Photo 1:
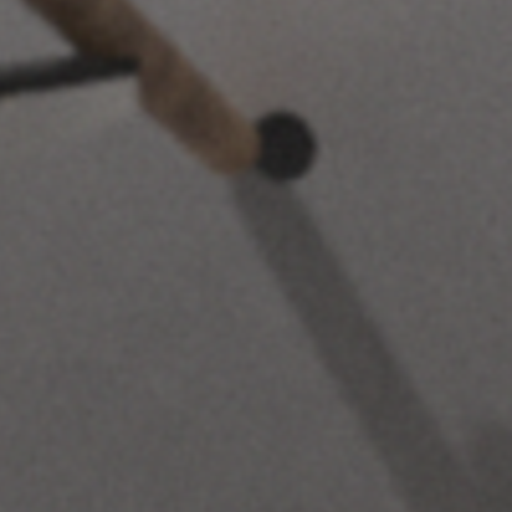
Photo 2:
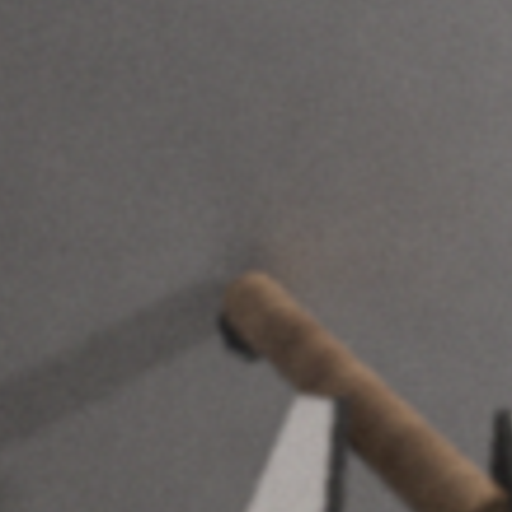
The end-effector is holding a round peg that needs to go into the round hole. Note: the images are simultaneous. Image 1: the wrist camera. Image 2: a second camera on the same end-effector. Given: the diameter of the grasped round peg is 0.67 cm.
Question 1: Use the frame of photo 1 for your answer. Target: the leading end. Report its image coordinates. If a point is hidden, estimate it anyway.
(228, 146)
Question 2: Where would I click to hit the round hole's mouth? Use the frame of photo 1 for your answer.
(281, 146)
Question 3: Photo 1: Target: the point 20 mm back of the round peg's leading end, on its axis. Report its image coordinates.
(167, 86)
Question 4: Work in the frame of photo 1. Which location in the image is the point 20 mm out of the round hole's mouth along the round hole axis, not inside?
(217, 169)
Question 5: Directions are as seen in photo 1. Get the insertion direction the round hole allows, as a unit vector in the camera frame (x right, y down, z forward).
[0.32, -0.01, 0.95]
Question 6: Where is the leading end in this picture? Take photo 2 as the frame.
(250, 301)
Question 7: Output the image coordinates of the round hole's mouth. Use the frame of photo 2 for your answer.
(248, 330)
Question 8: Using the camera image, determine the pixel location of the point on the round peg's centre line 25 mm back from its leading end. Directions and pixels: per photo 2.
(329, 379)
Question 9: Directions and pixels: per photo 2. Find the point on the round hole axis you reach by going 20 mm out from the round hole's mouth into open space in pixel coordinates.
(233, 391)
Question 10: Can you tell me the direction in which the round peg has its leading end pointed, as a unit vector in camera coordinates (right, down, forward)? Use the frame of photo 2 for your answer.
[-0.36, -0.29, 0.89]
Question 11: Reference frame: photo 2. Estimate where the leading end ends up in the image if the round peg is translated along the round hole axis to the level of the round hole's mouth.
(252, 292)
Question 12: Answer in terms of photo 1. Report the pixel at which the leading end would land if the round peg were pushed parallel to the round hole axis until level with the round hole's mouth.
(239, 143)
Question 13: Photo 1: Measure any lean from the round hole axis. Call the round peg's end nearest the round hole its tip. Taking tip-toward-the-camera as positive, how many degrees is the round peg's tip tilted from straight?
-9 degrees
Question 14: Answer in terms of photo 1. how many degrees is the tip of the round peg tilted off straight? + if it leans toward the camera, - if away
-9°
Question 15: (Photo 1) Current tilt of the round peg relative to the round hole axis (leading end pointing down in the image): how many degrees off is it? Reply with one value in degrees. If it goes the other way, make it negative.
21
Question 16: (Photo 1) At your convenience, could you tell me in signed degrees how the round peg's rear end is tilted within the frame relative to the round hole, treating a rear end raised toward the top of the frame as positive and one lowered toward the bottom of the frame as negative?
+21°
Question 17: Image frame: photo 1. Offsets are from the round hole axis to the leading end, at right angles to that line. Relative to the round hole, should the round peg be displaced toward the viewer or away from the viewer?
Toward the viewer
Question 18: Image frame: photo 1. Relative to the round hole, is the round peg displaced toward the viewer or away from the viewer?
Away from the viewer
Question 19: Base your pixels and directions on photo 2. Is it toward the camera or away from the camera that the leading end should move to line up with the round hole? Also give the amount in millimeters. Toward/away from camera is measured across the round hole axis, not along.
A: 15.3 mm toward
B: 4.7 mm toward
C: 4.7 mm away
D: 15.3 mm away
C
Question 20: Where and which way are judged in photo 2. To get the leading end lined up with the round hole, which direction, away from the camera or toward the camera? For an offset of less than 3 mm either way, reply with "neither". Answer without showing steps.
Away
